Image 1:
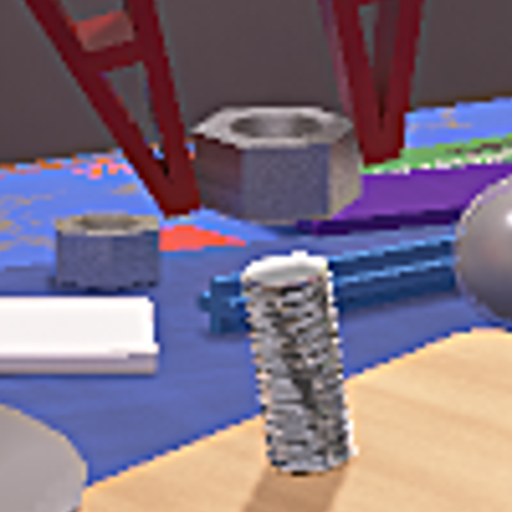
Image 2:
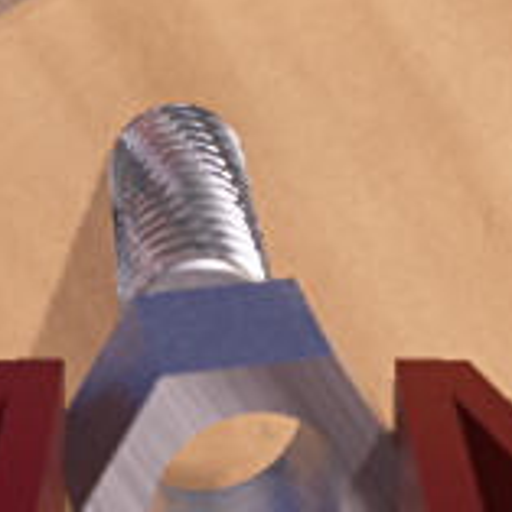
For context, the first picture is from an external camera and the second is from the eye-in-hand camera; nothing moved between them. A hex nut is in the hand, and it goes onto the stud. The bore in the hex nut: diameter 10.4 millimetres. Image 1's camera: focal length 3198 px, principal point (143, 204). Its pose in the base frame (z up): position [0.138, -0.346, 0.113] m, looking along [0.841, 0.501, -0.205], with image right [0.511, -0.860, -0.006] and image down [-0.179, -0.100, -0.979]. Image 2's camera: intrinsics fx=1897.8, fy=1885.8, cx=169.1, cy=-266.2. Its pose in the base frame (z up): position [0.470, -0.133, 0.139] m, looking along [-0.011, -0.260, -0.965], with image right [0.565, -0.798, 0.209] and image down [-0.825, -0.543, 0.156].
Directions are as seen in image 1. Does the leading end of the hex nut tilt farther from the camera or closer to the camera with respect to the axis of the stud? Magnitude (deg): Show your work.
If it were straight, the hex nut would be seen about 72° from end-on
It's seen about 74° from end-on
Its back end leans 74 - 72 = 2° farther from the camera, so its leading end points closer to the camera
Answer: closer, 2°
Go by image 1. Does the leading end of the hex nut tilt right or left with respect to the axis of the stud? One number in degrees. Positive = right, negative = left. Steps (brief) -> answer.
Leading end at (276, 201)
10 mm back along its center line: (276, 113)
If it were straight, that would be at (264, 114)
The difference has a component of 12.0 px right
At about 9.25 px/mm, that's 12.0 / 9.25 = 1.3 mm
Its back end leans asin(1.3 / 10) = 7° that way, so its leading end points left
Answer: -7
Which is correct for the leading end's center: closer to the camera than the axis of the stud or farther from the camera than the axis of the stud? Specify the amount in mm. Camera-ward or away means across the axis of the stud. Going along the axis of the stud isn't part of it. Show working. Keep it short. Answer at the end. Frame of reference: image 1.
Image 1: leading end at (276, 201), stud at (285, 268)
Image 2: leading end at (213, 409), stud at (201, 333)
Let g be the gap along the axis, d the offset away from image 1's camera, and s the offset to the right in image 1
s ≈ 0.1 mm
In image 1 it looks 7.3 mm out along the axis: 0.95 g + 0.32 d = 7.3
In image 2 it looks 4.2 mm out along the axis: 0.53 g - 0.82 d + 0.19 s = 4.2
Solving: g = 7.7 mm, d = -0.1 mm
Answer: closer, 0.1 mm
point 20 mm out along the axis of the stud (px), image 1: (261, 94)
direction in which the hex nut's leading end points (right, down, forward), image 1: [0.01, 0.96, 0.28]
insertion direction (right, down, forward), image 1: [0.14, 0.94, 0.30]
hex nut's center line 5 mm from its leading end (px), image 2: (233, 461)
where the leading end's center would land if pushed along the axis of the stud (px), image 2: (202, 334)
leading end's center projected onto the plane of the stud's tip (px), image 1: (285, 268)
